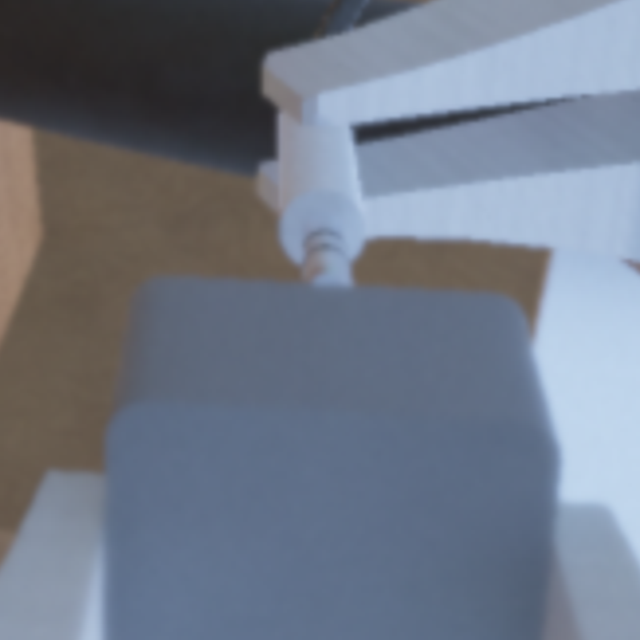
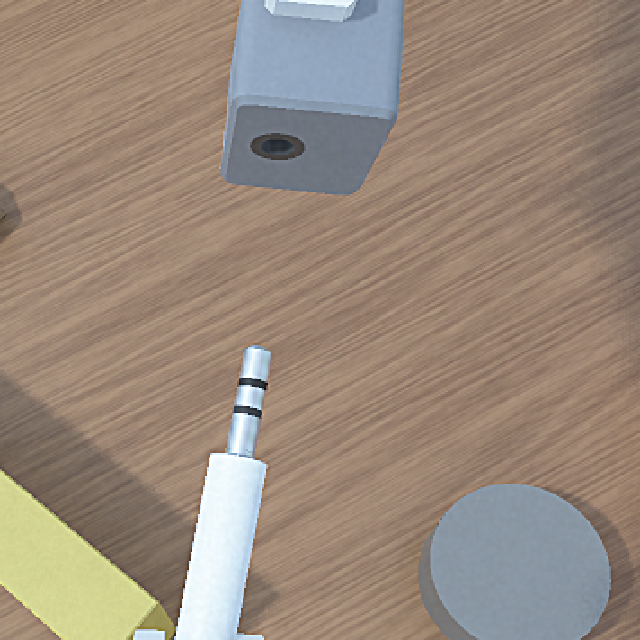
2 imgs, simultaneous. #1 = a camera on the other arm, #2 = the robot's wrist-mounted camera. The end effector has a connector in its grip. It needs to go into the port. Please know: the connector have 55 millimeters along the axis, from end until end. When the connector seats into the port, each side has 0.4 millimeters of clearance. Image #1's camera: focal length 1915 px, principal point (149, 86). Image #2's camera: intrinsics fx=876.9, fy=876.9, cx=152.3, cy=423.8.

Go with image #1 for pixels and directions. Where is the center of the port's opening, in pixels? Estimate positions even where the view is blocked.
(337, 476)
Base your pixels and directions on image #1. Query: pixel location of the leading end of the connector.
(327, 289)
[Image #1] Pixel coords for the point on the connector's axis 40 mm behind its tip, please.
(315, 143)
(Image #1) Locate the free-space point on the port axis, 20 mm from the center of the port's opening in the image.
(329, 329)
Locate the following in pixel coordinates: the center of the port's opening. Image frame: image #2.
(277, 146)
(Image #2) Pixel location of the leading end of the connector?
(259, 348)
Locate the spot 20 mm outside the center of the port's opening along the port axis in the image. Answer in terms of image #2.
(263, 297)
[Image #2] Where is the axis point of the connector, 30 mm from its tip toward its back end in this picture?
(213, 593)
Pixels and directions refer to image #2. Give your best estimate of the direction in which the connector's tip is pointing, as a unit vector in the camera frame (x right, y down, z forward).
[0.20, -0.97, 0.16]
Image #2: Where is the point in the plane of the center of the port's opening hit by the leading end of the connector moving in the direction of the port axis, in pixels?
(277, 147)
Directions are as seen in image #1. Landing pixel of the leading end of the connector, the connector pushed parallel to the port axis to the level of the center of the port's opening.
(337, 475)
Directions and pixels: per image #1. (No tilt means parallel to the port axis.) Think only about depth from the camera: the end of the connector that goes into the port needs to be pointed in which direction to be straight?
Away from the camera
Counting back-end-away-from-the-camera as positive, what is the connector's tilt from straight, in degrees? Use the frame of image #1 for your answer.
5 degrees
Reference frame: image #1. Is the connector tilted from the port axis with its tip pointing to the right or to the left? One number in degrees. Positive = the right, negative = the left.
1
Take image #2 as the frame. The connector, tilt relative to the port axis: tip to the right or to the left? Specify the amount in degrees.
right, 5 degrees
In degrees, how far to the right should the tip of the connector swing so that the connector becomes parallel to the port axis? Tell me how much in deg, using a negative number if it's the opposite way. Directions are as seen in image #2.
-5
